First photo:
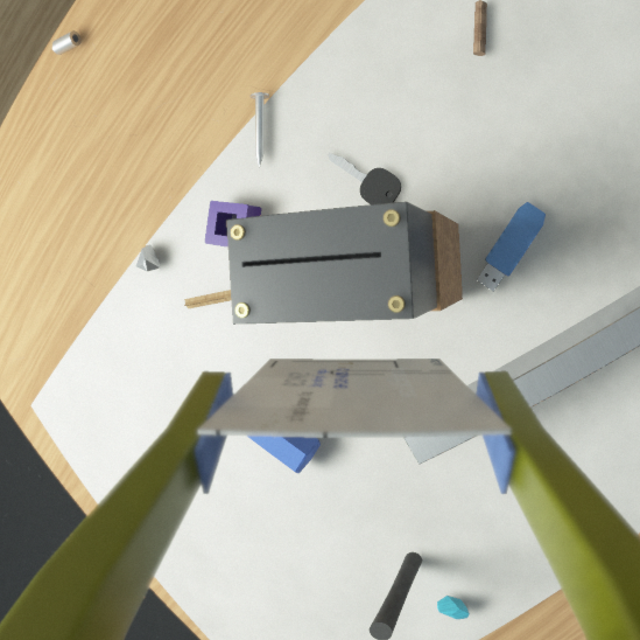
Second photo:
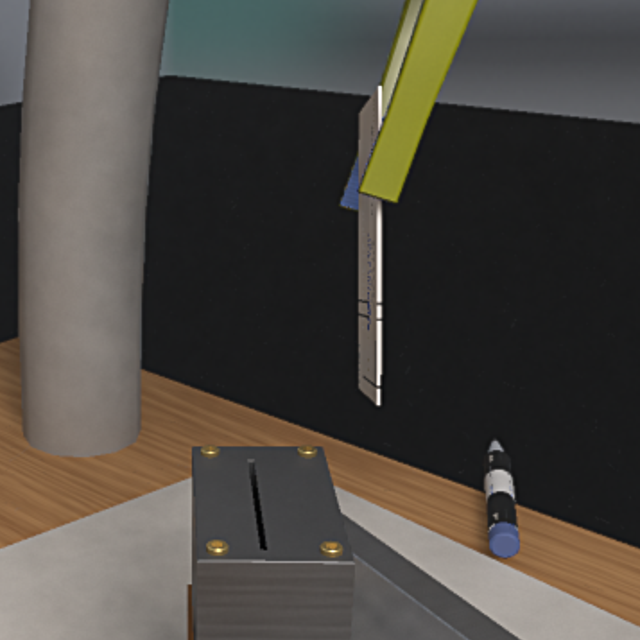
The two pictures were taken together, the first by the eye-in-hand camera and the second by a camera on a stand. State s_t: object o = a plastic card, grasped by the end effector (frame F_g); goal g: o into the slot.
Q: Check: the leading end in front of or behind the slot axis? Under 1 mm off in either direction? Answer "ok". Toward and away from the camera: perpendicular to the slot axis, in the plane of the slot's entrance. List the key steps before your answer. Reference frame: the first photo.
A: The first photo: leading end at (354, 360), slot at (308, 259)
The second photo: leading end at (368, 396), slot at (256, 501)
Let g be the gap along the axis, d the offset away from the first photo's camera, and s the offset downward in the first photo
s ≈ 36.7 mm
In the first photo it looks -15.0 mm out along the axis: 0.37 g + 0.9 d - 0.22 s = -15.0
In the second photo it looks 32.4 mm out along the axis: 0.89 g - 0.45 d + 0.11 s = 32.4
Solving: g = 23.2 mm, d = -17.2 mm
Final answer: In front
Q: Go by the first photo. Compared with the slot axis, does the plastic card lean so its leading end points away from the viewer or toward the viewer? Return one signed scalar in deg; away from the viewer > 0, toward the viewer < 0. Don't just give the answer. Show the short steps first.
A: Leading end at (354, 360)
50 mm back along its center line: (354, 392)
If it were straight, that would be at (291, 394)
The difference has a component of 58.5 px toward the viewer
At about 3.96 px/mm, that's 58.5 / 3.96 = 14.8 mm
Its tail end leans asin(14.8 / 50) = 17° that way, so its leading end points away from the viewer
Final answer: 17
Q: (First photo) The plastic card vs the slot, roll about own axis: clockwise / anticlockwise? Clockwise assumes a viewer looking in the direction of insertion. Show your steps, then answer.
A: Across its leading end, its midline runs from (274, 359) to (435, 359)
Matched to the slot, that would run from (274, 364) to (435, 355)
So it's rolled about 3° clockwise
Final answer: Clockwise
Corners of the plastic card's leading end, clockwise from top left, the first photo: (274, 358), (435, 358), (435, 361), (274, 361)
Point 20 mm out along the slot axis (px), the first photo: (285, 259)
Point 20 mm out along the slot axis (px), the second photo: (258, 438)
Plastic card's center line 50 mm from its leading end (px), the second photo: (369, 225)
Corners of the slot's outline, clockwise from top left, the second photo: (248, 461), (253, 461), (267, 548), (260, 548)
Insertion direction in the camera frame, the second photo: [0.05, 0.92, 0.38]
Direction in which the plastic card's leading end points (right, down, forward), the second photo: [0.02, 1.00, 0.09]
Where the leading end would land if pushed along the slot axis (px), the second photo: (364, 466)
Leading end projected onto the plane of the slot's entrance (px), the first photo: (374, 349)
